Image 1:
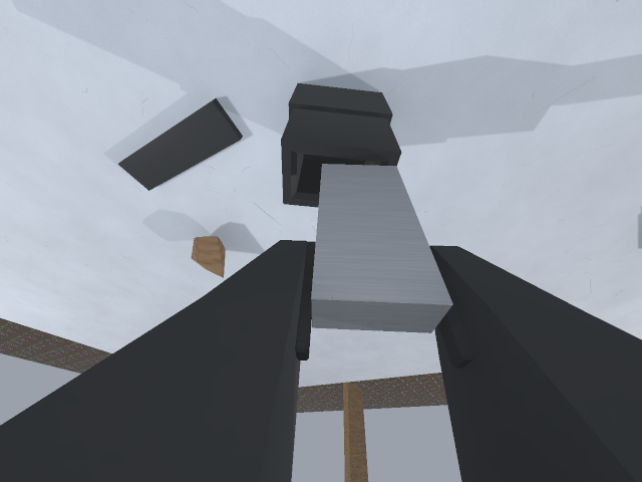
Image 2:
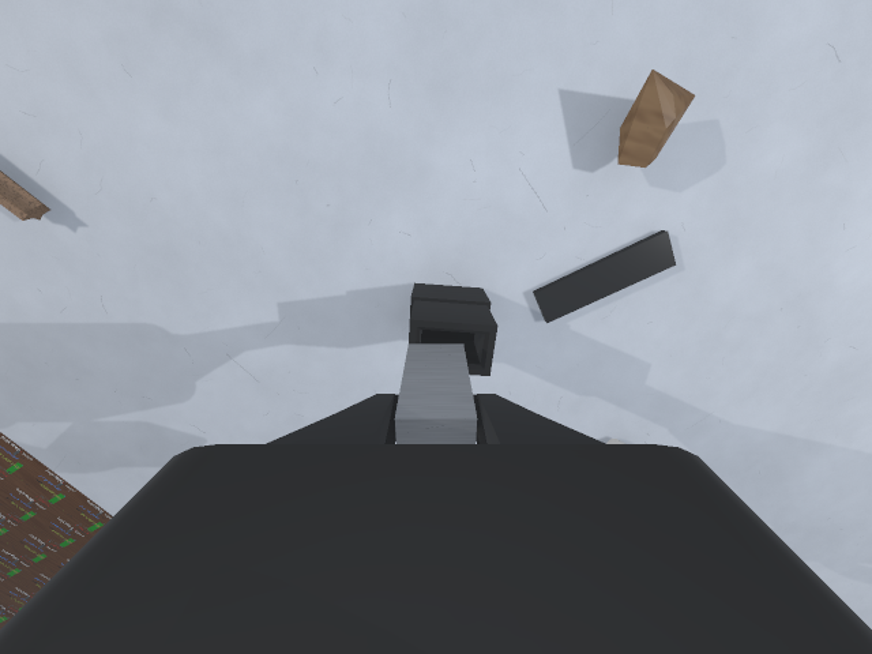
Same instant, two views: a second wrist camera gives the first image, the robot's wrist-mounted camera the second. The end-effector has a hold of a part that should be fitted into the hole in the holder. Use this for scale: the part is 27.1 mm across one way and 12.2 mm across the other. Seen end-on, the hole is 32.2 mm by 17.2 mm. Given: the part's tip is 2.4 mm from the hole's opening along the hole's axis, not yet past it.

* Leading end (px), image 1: (357, 179)
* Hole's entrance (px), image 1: (336, 180)
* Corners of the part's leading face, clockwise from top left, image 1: (322, 163), (396, 165), (389, 194), (321, 192)
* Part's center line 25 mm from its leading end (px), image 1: (362, 221)
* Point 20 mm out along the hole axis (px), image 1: (336, 212)
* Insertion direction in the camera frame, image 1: [0.04, -0.72, 0.70]
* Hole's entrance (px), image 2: (451, 348)
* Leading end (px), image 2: (436, 355)
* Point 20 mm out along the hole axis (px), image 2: (453, 367)
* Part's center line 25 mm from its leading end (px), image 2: (436, 382)
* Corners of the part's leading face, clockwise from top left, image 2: (408, 343), (463, 343), (462, 365), (409, 365)
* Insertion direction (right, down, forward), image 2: [0.00, -0.35, 0.93]
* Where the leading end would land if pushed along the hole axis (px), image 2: (435, 352)
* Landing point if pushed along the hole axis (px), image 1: (356, 176)

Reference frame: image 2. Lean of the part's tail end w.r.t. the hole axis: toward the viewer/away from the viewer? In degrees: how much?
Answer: 2° away

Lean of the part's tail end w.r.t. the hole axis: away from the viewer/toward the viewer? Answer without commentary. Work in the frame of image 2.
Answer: Away

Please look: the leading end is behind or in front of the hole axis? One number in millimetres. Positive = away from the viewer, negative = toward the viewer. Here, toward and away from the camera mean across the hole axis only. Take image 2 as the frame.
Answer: 1.7

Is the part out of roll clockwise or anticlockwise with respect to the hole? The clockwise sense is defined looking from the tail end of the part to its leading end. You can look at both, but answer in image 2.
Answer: Anticlockwise
